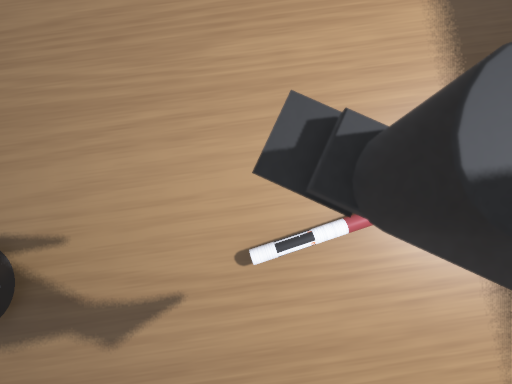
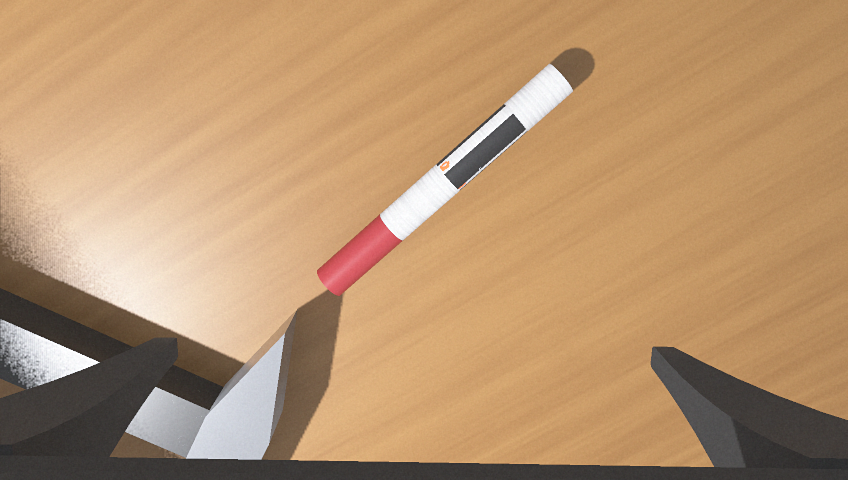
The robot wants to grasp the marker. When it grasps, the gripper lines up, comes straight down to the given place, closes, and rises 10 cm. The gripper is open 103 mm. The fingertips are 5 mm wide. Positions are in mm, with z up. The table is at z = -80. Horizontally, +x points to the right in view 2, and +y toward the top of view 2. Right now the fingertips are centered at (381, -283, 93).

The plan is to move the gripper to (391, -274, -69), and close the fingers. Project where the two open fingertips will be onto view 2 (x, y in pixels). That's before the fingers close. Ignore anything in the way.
(324, 182) and (553, 186)

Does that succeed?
No.
